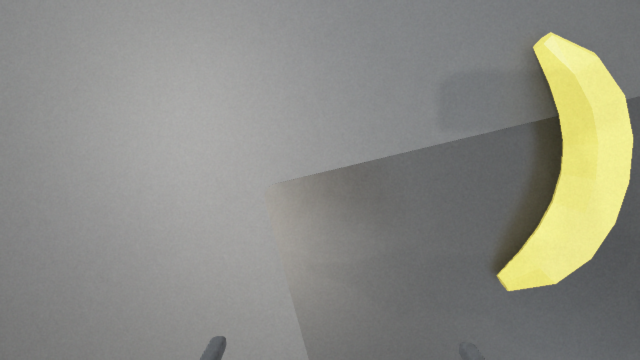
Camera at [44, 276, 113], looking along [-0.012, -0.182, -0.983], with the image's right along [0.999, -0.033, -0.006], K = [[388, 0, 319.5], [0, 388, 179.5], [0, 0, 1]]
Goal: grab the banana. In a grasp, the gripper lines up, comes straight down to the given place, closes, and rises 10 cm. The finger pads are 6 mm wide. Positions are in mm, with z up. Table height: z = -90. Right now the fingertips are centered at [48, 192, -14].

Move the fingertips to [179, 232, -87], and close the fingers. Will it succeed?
Yes

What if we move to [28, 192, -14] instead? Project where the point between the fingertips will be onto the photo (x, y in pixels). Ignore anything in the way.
[287, 346]

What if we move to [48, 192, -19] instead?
[341, 336]

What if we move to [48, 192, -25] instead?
[341, 328]

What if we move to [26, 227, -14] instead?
[276, 254]

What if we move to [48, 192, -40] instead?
[339, 308]
